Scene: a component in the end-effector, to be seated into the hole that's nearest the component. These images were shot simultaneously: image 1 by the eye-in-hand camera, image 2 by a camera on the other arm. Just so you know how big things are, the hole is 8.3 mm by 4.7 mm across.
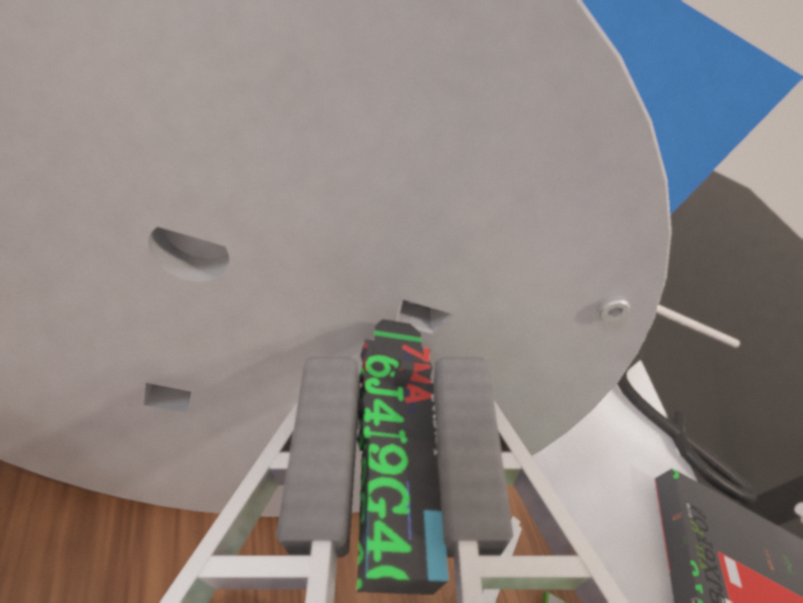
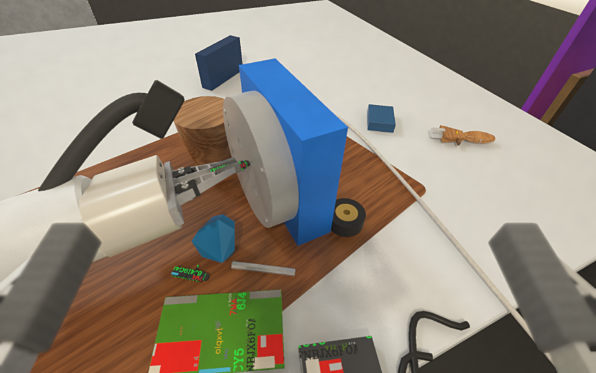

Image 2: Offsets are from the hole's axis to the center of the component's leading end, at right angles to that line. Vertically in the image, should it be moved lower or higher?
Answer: Lower
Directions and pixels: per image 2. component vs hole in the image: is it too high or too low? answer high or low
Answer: high
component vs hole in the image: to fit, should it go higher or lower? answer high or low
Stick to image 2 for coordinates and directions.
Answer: low
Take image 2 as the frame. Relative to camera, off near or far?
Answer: Far
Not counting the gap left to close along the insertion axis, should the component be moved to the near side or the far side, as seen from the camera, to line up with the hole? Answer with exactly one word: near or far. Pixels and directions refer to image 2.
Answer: near
